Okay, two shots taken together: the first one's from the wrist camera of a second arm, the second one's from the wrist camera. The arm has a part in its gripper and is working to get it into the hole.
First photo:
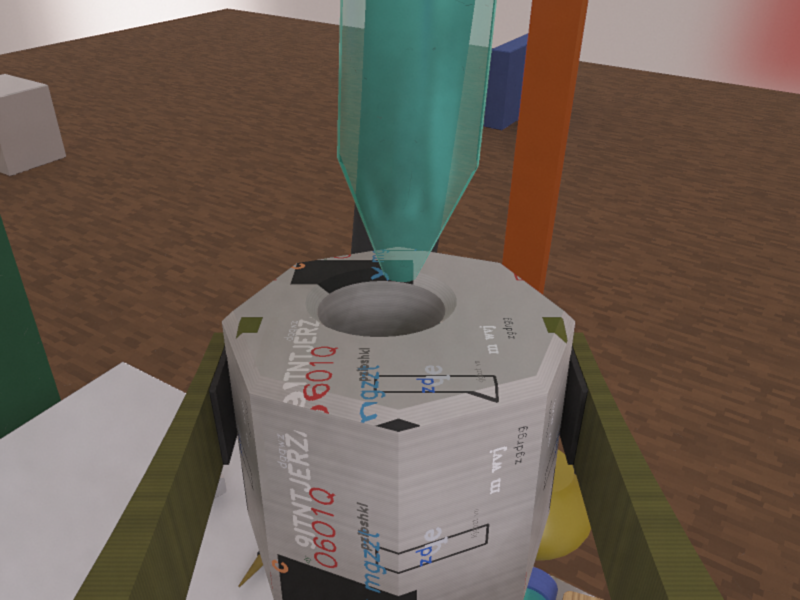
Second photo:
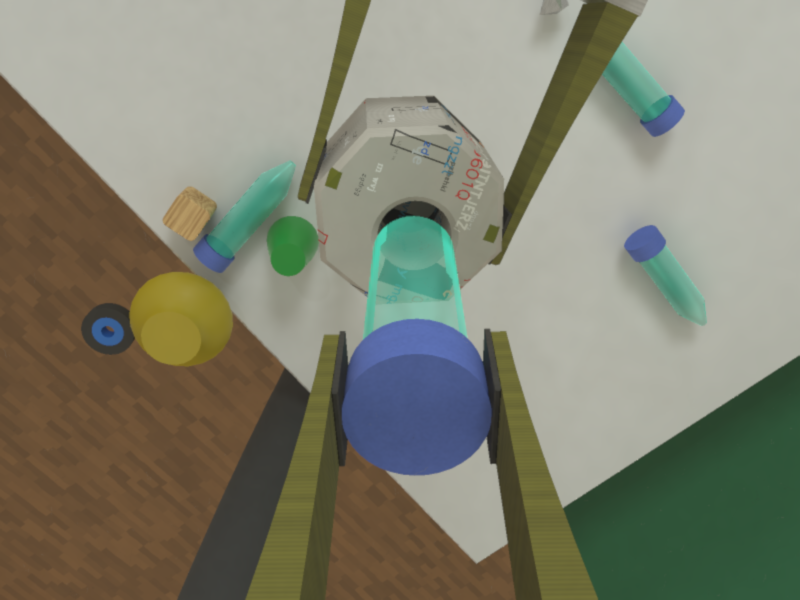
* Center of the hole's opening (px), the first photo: (381, 299)
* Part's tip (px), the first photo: (400, 275)
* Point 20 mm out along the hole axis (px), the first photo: (379, 194)
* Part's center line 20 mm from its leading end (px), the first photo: (407, 159)
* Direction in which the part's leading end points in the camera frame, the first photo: [-0.06, 0.90, 0.44]
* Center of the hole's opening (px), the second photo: (414, 238)
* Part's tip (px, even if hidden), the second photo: (412, 228)
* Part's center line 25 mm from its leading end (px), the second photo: (413, 261)
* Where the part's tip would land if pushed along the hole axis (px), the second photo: (411, 219)
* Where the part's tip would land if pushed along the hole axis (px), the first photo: (400, 313)

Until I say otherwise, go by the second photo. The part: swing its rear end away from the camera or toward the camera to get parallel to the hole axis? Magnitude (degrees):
1 degree away

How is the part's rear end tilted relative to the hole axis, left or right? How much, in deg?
3 degrees left

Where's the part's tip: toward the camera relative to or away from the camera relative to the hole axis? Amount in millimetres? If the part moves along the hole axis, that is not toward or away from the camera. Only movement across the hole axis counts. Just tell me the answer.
7 mm toward

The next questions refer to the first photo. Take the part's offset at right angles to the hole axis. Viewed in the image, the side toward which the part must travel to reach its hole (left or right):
Left

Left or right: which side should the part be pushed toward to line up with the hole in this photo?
left
